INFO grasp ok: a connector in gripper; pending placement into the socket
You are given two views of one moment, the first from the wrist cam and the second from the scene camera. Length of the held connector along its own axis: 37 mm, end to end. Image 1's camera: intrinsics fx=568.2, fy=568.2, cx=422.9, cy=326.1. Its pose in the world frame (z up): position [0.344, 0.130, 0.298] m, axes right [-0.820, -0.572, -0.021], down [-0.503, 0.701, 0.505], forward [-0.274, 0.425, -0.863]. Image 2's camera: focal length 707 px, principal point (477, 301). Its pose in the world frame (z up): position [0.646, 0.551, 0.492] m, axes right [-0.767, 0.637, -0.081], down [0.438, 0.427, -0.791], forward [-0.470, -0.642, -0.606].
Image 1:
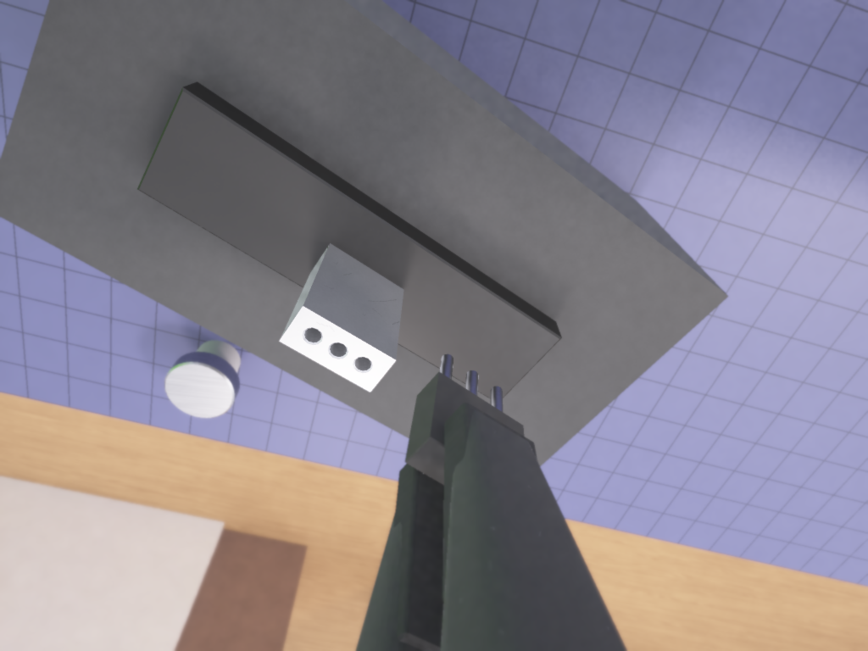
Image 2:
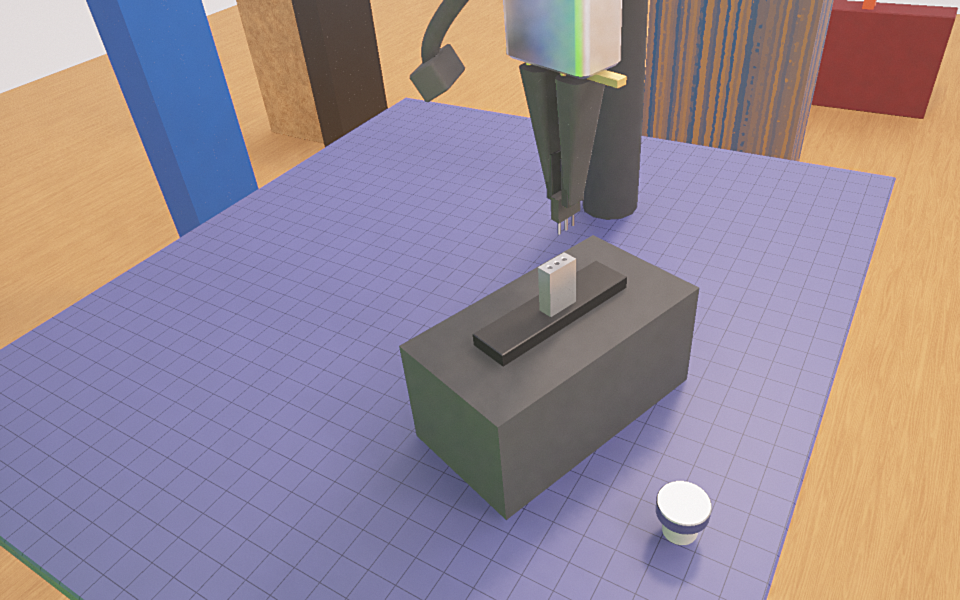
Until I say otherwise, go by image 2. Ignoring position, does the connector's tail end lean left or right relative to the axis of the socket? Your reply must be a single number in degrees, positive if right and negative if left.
0
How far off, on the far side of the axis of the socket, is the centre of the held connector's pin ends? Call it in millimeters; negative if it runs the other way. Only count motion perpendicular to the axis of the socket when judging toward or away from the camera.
35.6
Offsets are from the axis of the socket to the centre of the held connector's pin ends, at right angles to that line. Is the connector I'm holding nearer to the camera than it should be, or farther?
It's farther than it should be.
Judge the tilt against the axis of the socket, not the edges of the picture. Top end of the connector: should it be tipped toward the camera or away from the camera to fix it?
away
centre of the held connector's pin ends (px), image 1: (472, 375)
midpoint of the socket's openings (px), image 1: (338, 350)
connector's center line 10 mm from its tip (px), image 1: (471, 398)
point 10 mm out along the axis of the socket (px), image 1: (332, 371)
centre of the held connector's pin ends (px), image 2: (565, 229)
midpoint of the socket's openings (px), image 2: (557, 263)
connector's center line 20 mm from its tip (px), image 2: (565, 209)
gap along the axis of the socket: 9.4 mm
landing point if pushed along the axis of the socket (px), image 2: (566, 238)
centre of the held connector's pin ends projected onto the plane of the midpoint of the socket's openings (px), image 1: (470, 355)
